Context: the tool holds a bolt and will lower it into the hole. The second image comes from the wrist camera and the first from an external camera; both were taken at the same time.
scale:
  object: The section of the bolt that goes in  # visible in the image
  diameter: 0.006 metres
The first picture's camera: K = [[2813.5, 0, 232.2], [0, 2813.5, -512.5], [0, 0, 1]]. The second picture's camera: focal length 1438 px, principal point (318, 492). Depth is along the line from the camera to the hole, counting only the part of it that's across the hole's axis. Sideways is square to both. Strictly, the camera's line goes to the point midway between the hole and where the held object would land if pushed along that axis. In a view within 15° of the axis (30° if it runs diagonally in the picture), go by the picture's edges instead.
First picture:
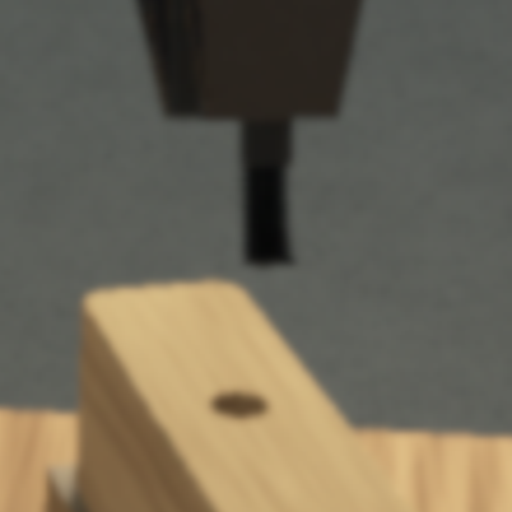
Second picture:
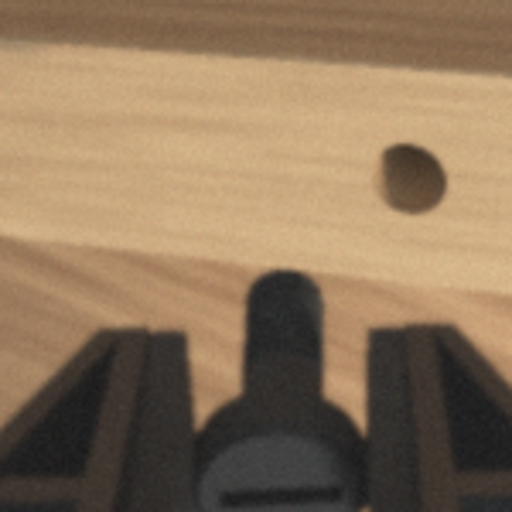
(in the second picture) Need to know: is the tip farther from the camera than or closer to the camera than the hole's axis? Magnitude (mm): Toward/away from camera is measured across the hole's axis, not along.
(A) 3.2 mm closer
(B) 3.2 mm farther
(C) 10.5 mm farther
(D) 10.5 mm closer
B
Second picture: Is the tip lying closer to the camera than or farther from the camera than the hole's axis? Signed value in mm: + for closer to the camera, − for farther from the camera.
-3.2
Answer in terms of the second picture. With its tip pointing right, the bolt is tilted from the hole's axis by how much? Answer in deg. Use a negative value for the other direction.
-16
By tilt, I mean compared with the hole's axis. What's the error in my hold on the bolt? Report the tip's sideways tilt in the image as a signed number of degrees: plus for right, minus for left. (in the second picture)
-16°
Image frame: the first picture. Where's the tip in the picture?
(269, 264)
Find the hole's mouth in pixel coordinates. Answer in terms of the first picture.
(239, 404)
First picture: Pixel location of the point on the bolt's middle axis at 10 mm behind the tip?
(267, 167)
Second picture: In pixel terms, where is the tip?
(284, 299)
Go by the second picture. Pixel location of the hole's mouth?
(408, 179)
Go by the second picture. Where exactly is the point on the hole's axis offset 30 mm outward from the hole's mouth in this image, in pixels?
(292, 395)
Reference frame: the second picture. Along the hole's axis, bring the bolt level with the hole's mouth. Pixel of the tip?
(352, 185)
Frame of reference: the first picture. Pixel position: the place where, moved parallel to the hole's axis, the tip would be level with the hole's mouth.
(262, 423)
